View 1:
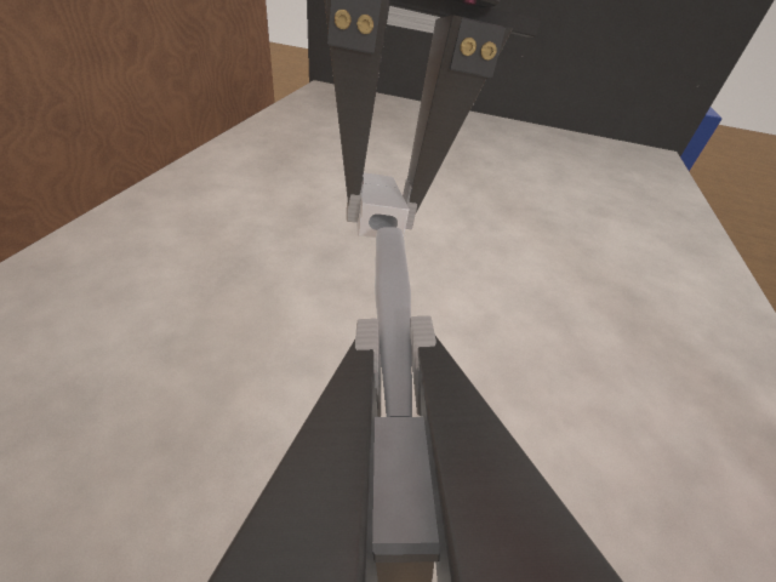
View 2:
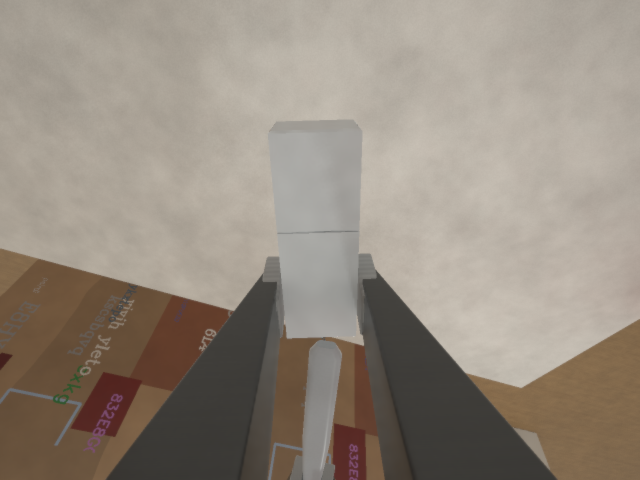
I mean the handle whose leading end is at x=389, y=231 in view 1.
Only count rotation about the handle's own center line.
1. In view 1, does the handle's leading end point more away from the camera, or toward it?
Away
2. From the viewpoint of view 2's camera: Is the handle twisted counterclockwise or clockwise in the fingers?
Counterclockwise
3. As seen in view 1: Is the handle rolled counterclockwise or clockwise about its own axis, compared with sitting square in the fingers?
Clockwise
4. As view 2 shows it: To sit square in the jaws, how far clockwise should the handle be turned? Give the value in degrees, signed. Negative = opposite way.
4
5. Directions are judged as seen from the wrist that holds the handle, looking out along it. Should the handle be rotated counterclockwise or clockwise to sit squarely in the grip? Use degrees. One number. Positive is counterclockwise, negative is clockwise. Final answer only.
4
